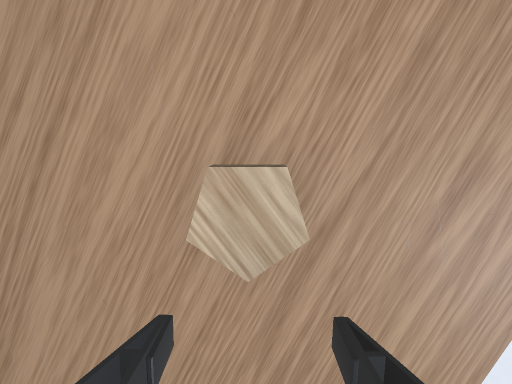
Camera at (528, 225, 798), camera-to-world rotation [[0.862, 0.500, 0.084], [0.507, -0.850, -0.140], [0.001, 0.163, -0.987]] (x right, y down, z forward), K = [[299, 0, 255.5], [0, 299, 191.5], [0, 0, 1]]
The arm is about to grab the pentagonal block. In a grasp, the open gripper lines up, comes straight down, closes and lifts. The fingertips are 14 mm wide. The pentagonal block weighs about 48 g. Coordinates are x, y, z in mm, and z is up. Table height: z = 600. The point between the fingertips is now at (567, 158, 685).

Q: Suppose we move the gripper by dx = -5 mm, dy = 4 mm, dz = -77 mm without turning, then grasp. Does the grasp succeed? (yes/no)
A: no
